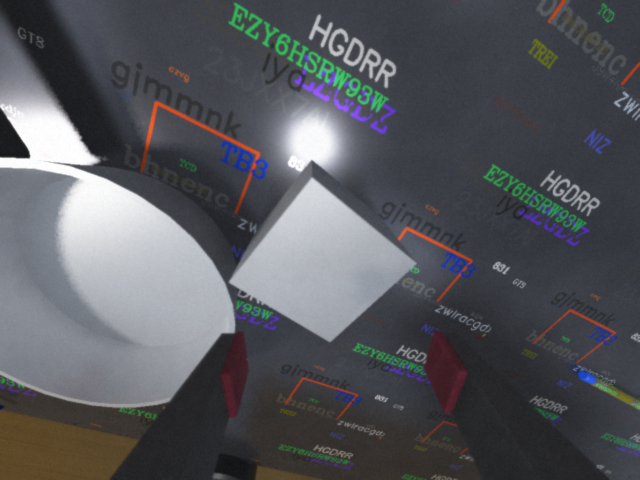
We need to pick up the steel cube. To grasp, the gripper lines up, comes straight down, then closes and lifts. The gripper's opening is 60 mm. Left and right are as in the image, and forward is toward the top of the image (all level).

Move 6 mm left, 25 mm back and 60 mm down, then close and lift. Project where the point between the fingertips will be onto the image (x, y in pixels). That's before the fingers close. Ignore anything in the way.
[316, 297]

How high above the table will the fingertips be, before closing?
35 mm

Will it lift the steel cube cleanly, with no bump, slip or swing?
No

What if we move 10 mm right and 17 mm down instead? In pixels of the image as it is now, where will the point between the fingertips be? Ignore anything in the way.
[358, 313]

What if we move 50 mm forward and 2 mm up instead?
[346, 207]

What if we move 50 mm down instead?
[329, 270]

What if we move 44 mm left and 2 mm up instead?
[203, 358]
